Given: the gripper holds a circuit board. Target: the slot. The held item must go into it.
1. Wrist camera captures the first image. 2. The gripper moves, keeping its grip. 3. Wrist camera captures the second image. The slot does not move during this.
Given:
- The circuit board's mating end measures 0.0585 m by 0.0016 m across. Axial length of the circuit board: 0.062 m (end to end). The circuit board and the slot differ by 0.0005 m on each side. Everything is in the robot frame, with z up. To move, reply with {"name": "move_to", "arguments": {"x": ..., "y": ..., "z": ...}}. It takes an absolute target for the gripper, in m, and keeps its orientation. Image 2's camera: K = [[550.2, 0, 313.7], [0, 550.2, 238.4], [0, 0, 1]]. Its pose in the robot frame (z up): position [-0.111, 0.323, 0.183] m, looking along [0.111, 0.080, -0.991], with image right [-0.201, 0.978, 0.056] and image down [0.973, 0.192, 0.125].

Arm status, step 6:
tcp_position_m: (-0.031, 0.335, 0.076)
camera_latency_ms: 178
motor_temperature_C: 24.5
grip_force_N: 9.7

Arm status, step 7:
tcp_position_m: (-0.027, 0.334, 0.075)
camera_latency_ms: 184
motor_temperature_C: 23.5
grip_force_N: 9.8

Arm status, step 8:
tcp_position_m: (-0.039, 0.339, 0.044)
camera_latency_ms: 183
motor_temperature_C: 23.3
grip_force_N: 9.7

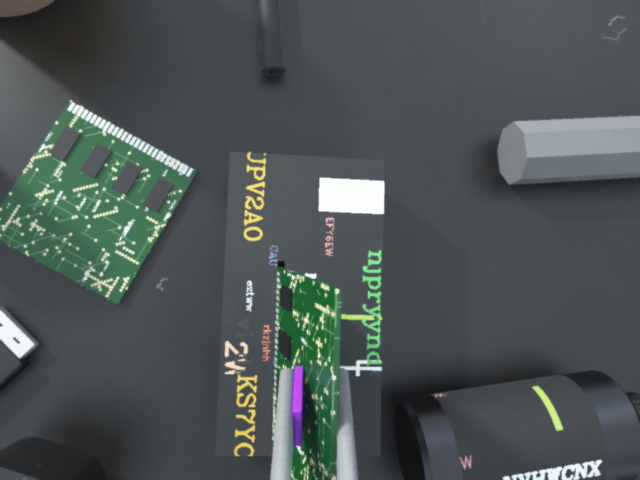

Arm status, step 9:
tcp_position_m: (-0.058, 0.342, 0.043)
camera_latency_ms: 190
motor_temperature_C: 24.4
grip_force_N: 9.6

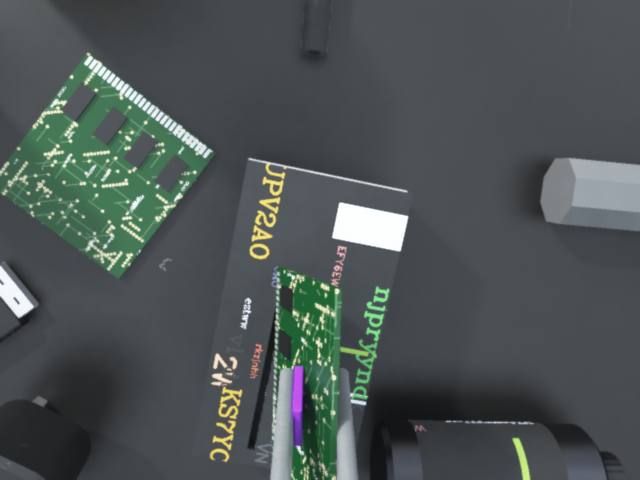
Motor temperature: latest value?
24.4 C
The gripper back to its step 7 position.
{"name": "move_to", "arguments": {"x": -0.027, "y": 0.334, "z": 0.075}}
